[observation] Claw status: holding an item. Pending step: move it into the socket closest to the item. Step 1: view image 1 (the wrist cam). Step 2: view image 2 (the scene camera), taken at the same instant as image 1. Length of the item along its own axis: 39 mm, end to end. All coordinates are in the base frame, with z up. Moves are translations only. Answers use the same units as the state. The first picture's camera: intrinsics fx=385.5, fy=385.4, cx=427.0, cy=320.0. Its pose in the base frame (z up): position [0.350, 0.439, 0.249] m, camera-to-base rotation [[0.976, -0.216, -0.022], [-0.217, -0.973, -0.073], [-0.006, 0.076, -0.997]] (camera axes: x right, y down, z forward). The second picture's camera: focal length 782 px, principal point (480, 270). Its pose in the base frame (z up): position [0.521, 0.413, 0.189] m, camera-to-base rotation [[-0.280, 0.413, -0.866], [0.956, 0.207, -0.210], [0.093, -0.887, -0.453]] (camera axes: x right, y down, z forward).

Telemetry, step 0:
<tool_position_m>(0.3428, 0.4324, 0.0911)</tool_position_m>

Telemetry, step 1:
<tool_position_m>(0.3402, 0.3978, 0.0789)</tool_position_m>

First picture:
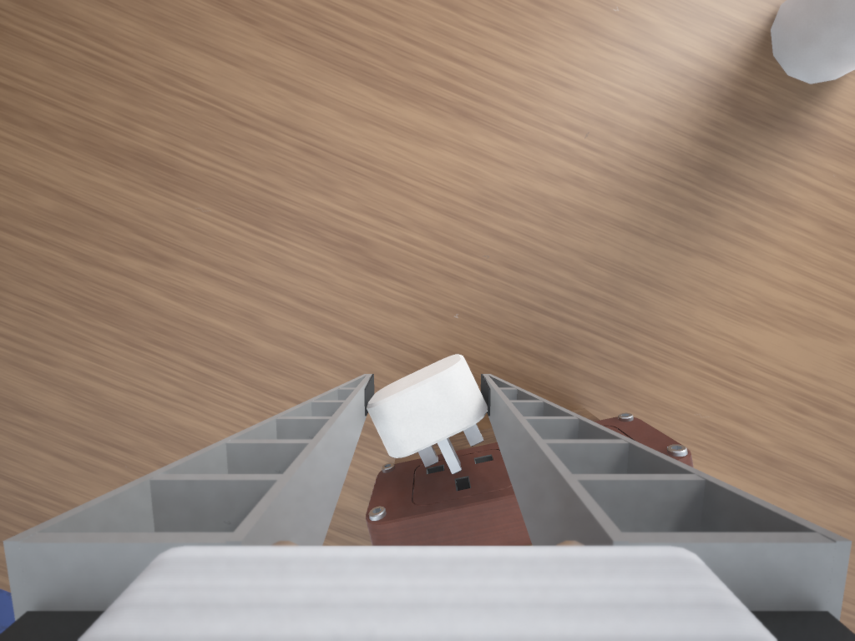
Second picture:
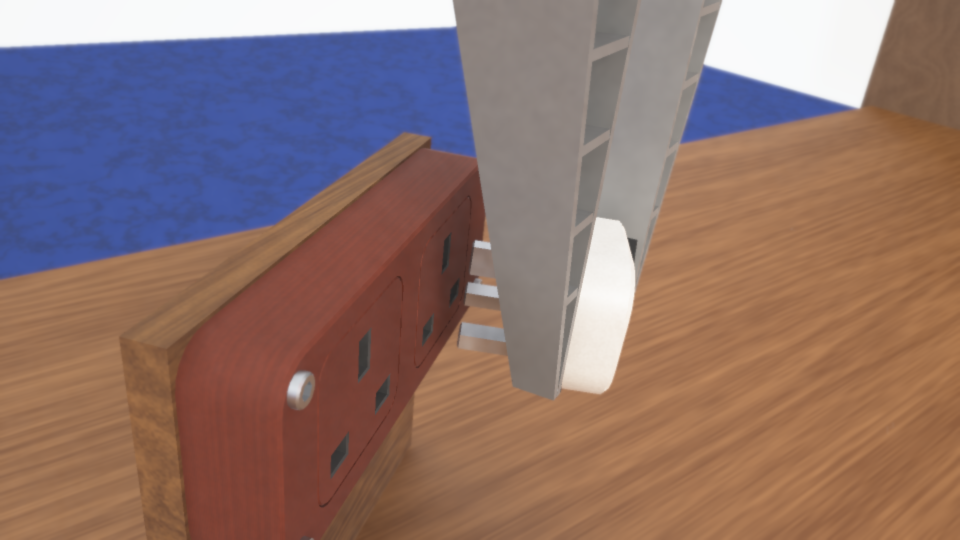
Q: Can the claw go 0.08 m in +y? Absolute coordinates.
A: (0.3402, 0.4778, 0.0789)
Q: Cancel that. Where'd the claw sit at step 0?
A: (0.3428, 0.4324, 0.0911)
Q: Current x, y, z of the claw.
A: (0.3402, 0.3978, 0.0789)
